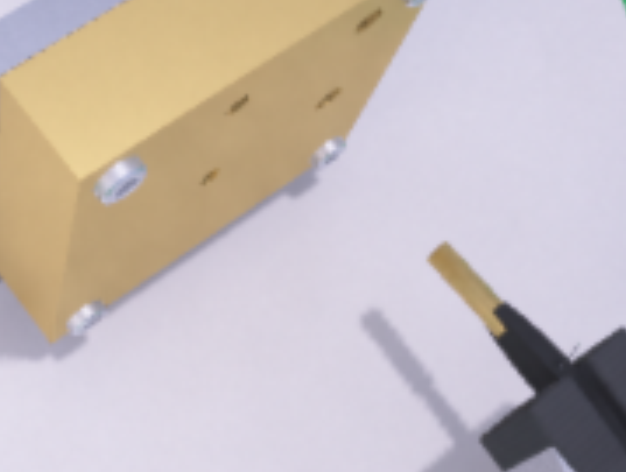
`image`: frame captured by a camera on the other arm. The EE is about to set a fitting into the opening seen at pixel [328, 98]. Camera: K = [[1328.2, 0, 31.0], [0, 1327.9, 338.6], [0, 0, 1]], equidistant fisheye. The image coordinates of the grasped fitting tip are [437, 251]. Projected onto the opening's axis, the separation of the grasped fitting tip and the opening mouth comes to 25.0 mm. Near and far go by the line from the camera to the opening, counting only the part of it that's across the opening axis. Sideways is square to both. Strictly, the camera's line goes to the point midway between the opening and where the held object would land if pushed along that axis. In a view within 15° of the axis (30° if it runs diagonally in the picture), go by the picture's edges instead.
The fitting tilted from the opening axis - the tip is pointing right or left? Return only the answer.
Left
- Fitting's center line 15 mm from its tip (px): [507, 327]
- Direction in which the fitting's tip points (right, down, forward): [-0.59, -0.73, 0.36]
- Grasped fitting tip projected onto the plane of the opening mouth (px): [328, 118]
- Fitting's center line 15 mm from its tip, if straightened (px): [501, 333]
